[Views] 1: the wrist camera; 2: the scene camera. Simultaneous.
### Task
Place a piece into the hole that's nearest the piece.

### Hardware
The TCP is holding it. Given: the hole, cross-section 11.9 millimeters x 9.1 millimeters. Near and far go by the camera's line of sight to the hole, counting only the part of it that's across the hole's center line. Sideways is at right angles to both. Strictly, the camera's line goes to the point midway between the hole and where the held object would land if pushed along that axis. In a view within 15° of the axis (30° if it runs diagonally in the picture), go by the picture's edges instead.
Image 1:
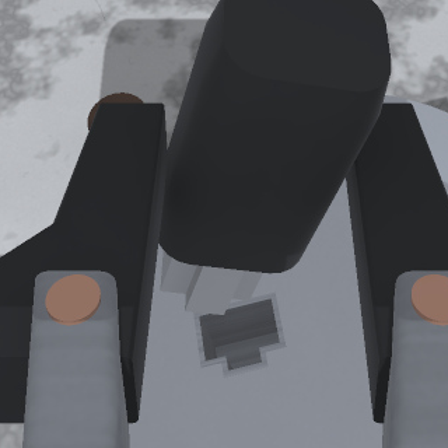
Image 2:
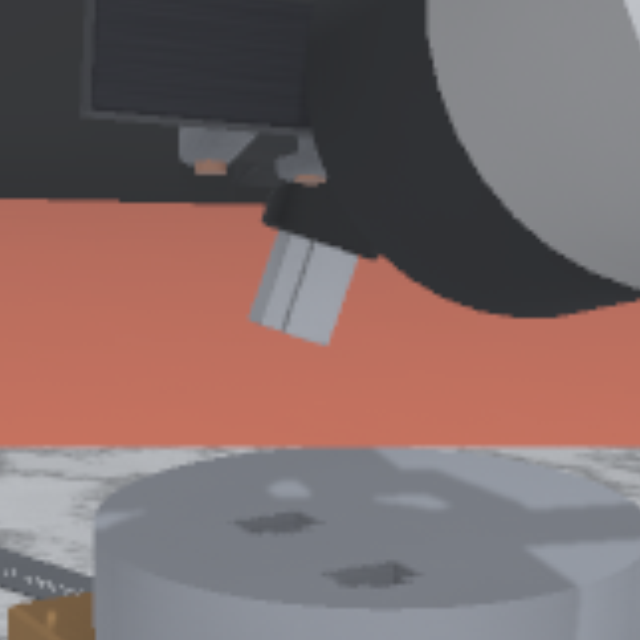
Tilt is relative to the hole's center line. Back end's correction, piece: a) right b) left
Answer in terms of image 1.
b
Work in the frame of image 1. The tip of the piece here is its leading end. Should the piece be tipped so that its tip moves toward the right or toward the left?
Its tip should move toward the right.
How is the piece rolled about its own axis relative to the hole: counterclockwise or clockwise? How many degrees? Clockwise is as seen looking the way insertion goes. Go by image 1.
11° clockwise
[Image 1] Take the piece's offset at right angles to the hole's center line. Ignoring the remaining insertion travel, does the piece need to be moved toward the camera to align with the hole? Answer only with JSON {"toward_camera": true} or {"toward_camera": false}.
{"toward_camera": false}
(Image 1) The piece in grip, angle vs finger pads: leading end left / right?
Left
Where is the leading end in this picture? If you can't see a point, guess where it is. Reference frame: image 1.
(205,272)
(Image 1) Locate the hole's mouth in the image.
(238,329)
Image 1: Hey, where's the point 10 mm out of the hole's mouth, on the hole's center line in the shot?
(228,306)
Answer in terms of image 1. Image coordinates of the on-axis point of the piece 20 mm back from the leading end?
(239,192)
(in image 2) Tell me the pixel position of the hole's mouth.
(275,522)
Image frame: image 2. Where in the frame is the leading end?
(287,333)
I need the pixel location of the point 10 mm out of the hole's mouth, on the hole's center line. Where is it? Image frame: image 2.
(275,463)
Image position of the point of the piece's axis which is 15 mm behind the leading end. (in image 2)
(318,242)
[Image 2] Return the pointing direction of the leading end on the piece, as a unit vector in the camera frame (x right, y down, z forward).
[-0.31, 0.94, 0.11]
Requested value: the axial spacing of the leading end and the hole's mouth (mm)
32.2
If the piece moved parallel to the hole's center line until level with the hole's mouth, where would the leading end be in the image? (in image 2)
(286,528)
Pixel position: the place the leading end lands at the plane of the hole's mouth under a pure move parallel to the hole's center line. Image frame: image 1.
(243,353)
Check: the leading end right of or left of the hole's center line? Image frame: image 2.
Right
